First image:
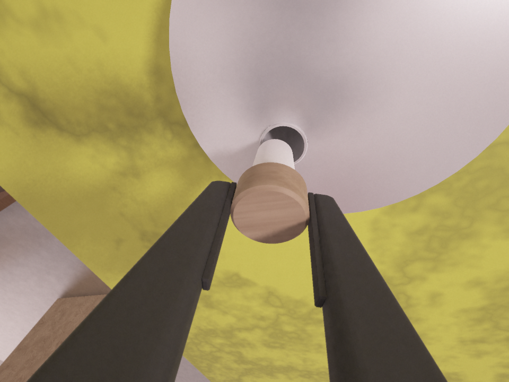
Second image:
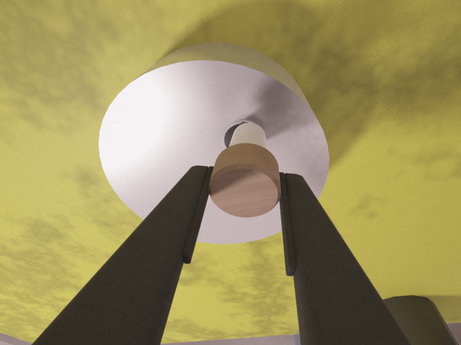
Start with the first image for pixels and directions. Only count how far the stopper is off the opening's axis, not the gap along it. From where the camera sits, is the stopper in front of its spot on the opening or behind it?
behind

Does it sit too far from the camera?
Yes.

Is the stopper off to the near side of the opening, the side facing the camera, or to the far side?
far

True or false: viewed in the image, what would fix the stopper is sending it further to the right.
True

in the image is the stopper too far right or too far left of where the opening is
too far left

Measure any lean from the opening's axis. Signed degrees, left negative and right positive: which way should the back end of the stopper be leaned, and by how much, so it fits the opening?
-3°

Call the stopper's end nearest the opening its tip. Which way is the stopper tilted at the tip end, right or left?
Left

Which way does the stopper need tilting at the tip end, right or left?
Right
